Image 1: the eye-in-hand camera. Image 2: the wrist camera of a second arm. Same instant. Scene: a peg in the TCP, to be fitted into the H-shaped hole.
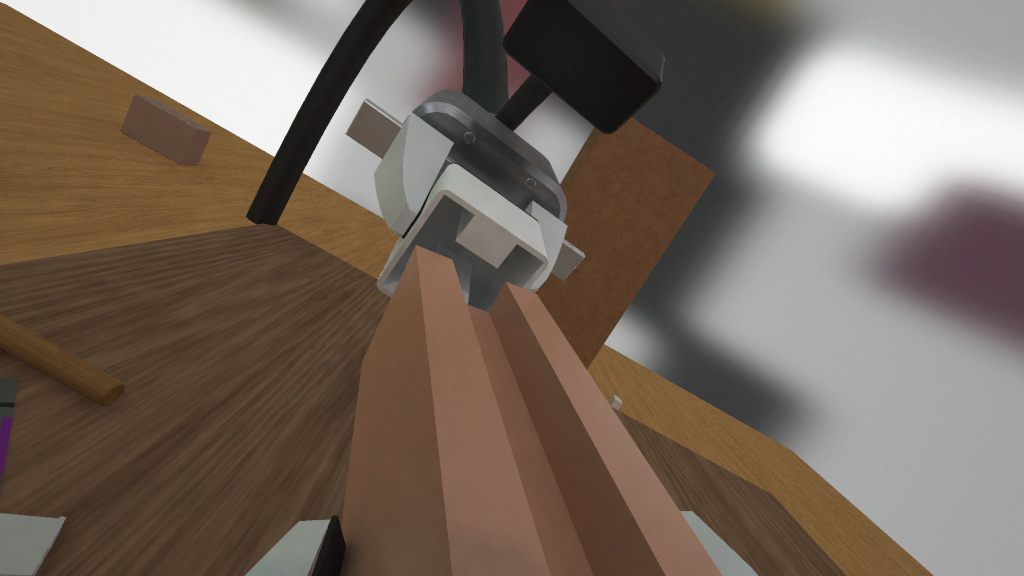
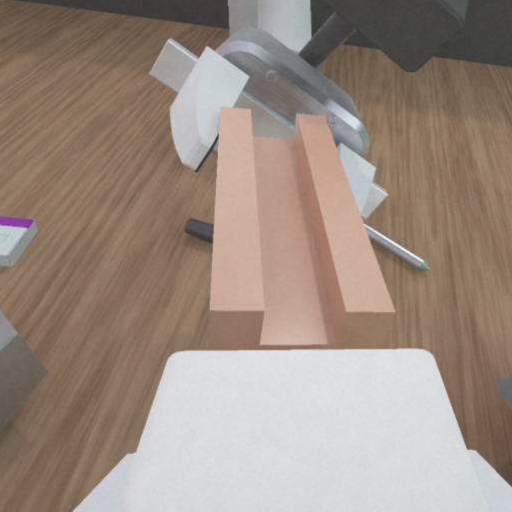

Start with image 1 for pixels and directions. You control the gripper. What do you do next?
Swing the peg's back end 10° left and 6° farther from the camera, pivoting on its tip. Twist it 8° clockwise, as seen from its back end. Move the peg 1 mm right and 6 mm closer to the camera. Then guide it straight in.
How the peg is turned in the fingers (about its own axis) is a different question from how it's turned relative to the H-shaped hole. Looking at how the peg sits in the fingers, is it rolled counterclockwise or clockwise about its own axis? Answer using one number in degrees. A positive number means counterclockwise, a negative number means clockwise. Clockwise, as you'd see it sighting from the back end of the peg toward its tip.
-28
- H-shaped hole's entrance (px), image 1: (462, 274)
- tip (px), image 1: (450, 326)
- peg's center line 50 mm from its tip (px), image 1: (478, 455)
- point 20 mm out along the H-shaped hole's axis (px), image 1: (457, 306)
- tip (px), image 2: (293, 367)
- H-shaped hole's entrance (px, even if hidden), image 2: (301, 439)
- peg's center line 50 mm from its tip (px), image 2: (276, 226)
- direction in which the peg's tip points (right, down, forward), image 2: [0.12, 0.62, -0.78]
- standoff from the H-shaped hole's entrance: 22 mm
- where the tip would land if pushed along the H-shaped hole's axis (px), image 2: (292, 460)
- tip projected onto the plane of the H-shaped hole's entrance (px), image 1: (456, 289)
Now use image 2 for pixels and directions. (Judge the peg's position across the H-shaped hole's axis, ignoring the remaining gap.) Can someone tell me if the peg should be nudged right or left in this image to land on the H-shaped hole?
It should be nudged right.
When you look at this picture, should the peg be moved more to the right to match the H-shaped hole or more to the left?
right
